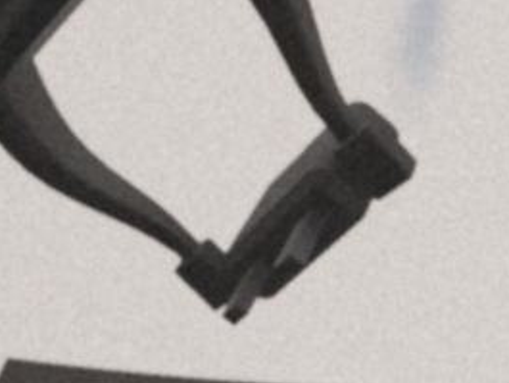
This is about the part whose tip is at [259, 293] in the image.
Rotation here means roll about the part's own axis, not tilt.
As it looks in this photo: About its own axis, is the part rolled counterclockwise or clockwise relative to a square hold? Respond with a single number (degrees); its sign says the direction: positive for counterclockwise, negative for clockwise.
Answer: +8
